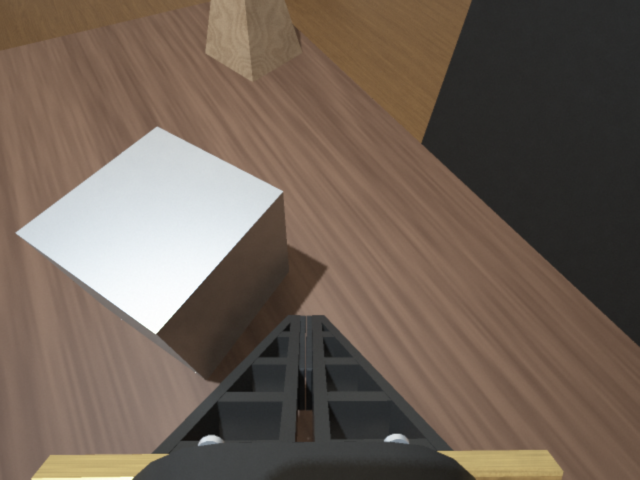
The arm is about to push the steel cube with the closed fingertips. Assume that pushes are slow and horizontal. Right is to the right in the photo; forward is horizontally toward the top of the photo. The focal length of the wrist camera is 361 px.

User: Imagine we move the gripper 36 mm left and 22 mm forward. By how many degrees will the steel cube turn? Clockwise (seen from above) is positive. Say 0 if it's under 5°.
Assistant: 0

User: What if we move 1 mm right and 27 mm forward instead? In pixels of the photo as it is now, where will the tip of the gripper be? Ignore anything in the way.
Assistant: (310, 269)

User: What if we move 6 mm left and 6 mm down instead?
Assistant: (290, 337)

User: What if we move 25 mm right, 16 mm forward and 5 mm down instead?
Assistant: (366, 298)
